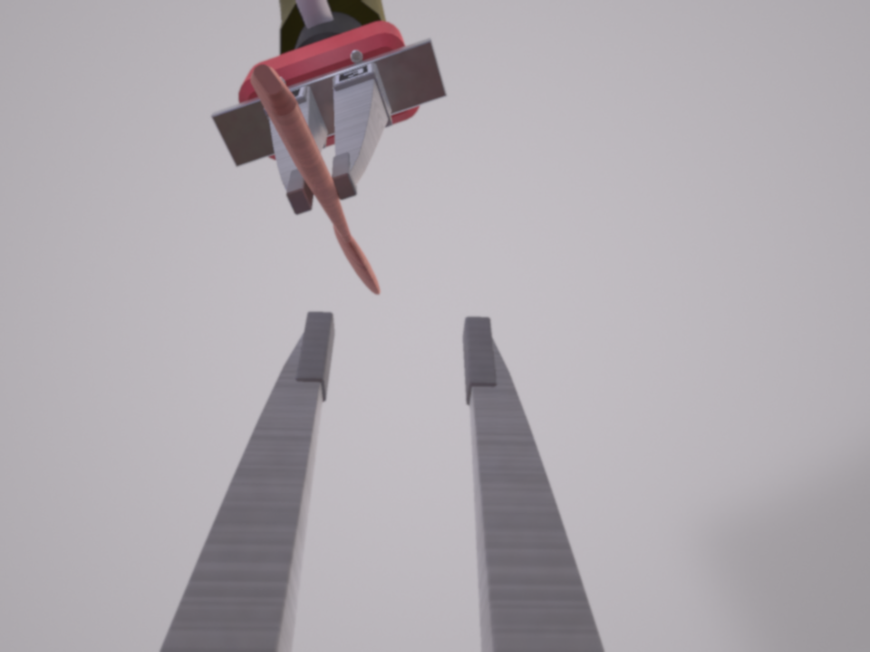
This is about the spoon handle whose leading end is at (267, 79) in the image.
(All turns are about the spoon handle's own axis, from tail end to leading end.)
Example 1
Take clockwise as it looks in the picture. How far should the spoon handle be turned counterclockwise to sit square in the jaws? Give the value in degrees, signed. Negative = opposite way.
-19

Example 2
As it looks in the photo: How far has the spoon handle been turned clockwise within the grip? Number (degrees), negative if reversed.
-19
